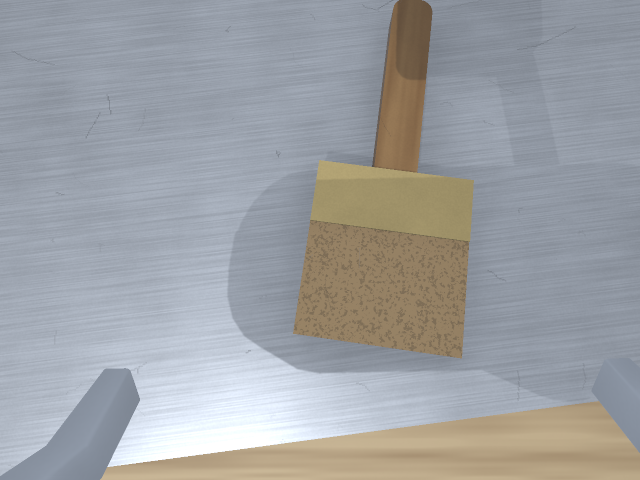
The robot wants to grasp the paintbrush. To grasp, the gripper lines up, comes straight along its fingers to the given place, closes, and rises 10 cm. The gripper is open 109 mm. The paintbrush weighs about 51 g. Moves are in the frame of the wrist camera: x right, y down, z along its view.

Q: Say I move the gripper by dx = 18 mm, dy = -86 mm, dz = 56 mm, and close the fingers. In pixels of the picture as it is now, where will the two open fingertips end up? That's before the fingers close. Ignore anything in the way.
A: [253, 103] and [540, 97]

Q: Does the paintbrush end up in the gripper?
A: No.

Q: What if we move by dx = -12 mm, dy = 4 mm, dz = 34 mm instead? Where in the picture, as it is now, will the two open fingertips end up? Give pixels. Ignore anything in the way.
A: [146, 358] and [484, 351]

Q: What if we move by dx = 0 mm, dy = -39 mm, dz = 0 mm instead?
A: [135, 220] and [597, 210]

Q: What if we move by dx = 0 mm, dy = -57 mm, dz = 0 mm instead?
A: [135, 145] and [597, 135]

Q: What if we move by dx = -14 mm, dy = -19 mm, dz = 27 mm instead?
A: [131, 290] and [487, 282]

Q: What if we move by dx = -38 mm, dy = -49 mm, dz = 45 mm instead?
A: [89, 199] and [398, 192]

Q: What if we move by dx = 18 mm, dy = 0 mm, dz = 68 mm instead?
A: [258, 323] and [523, 318]

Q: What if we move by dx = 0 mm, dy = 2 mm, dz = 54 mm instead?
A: [203, 335] and [494, 330]
